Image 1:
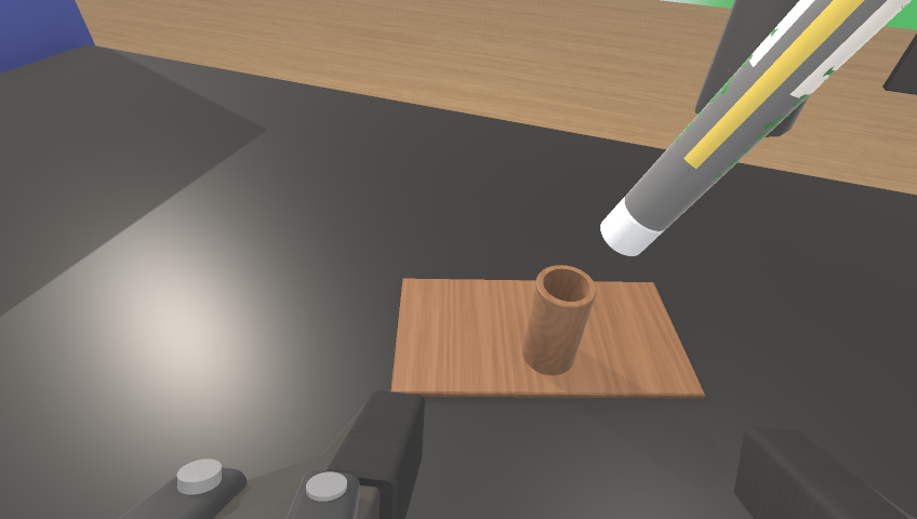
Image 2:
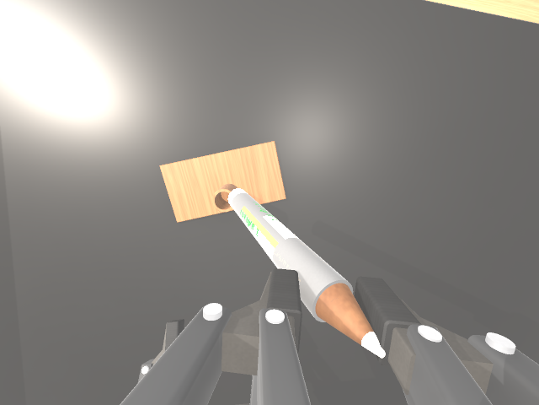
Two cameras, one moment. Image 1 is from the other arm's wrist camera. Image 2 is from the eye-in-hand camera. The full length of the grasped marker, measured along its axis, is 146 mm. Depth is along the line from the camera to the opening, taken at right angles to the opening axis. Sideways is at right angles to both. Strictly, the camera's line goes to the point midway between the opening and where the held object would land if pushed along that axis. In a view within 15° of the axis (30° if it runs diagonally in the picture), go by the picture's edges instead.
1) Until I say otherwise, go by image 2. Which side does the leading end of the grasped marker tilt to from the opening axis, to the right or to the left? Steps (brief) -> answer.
Leading end at [237, 197]
50 mm back along its center line: [257, 219]
If it were straight, that would be at [230, 212]
The difference has a component of 26.7 px to the right
At about 1.61 px/mm, that's 26.7 / 1.61 = 16.6 mm
Its rear end leans asin(16.6 / 50) = 19° that way, so its leading end points to the left
=> Left
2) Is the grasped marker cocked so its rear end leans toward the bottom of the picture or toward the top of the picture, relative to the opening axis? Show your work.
Leading end at [237, 197]
50 mm back along its center line: [257, 219]
If it were straight, that would be at [230, 212]
The difference has a component of 8.7 px toward the bottom of the picture
At about 1.55 px/mm, that's 8.7 / 1.55 = 5.6 mm
Its rear end leans asin(5.6 / 50) = 6° that way, so its leading end points toward the top of the picture
=> Down
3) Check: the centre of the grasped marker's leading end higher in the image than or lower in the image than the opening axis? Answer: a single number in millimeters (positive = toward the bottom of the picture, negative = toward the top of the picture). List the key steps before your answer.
Leading end at [237, 197], opening at [223, 200]
Gap along the axis ≈ 19.9 mm
Pushed straight in, it lands at [239, 194]
Its miss has a component of 6.6 px toward the top of the picture
Scale that way ≈ 1.07 px/mm
Offset = 6.6 / 1.07 = 6.2 mm
=> -6.2
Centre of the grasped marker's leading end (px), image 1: [619, 238]
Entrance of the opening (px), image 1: [566, 284]
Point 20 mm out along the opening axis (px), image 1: [577, 242]
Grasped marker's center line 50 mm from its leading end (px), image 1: [731, 124]
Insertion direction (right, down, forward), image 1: [-0.04, 0.74, 0.67]
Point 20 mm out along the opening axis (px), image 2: [220, 205]
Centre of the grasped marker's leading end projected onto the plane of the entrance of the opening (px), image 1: [605, 279]
